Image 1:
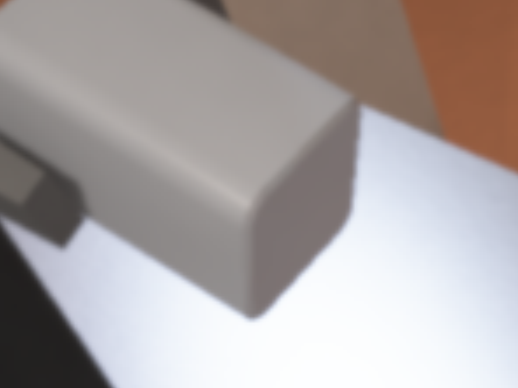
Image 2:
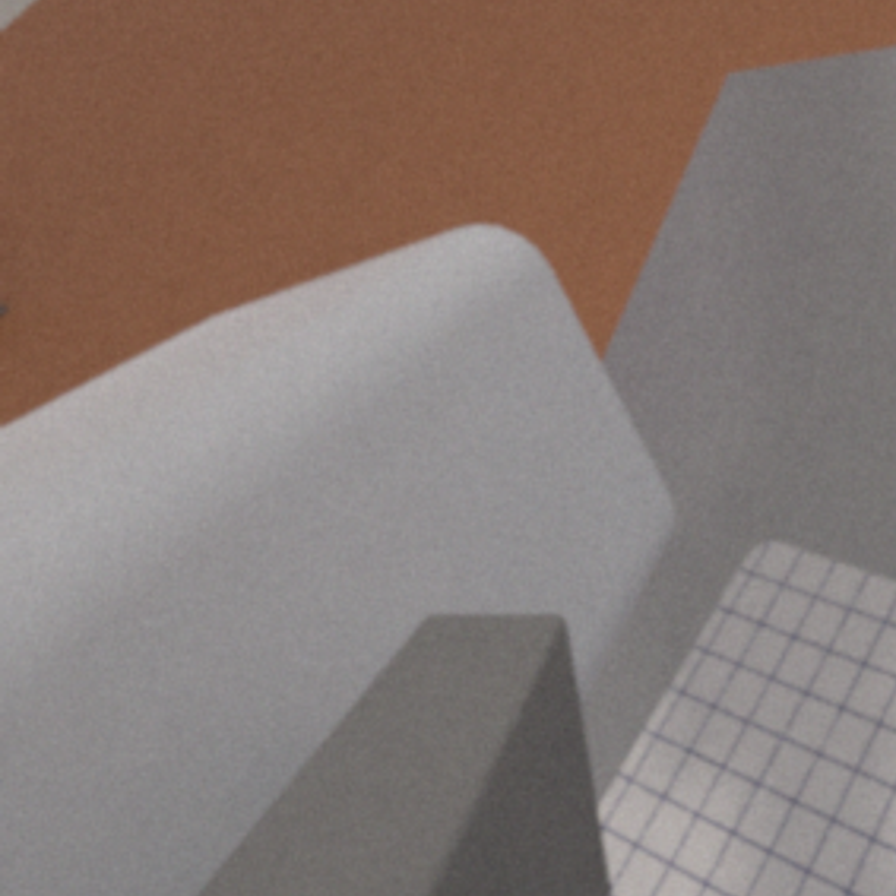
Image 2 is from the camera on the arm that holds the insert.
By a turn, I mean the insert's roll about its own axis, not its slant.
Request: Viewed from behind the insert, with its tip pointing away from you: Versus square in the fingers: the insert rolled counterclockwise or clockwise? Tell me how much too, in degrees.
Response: counterclockwise, 19°
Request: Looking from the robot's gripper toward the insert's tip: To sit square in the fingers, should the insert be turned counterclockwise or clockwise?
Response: clockwise
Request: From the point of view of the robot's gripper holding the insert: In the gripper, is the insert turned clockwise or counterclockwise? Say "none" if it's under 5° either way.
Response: counterclockwise
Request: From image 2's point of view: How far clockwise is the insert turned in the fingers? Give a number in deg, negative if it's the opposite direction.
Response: -19
